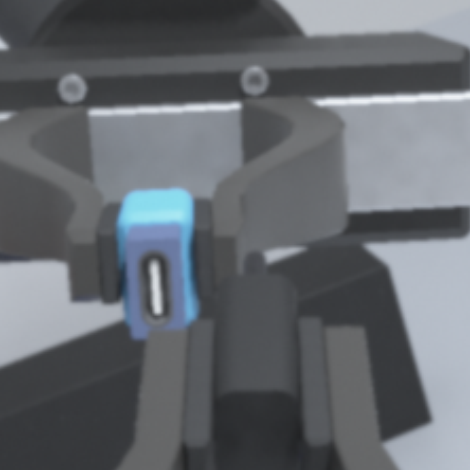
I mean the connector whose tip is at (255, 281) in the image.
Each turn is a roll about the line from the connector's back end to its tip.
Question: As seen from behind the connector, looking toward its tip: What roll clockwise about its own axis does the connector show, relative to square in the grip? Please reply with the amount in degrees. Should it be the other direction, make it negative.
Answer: 0.0
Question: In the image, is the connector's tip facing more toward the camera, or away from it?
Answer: Away
